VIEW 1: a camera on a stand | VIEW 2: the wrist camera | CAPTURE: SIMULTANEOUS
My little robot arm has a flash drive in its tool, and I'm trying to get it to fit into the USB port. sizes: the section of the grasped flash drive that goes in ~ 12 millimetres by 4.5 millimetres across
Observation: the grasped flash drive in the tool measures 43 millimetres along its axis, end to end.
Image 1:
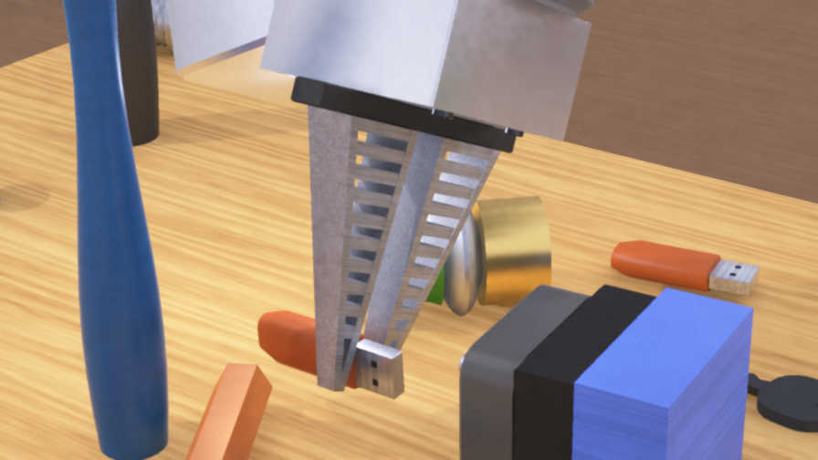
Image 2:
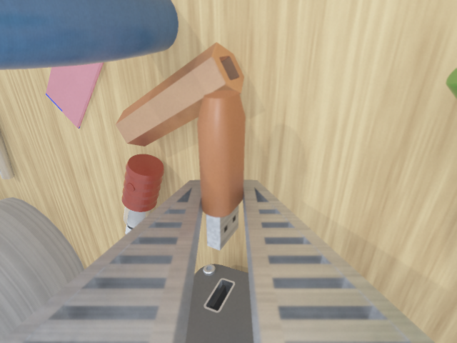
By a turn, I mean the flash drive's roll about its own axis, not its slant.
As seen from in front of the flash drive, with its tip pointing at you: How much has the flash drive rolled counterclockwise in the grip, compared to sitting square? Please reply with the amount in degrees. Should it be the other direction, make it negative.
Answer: 28
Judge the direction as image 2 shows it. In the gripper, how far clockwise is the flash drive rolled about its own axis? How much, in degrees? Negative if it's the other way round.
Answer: 28
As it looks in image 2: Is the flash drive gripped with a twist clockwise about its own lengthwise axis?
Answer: yes
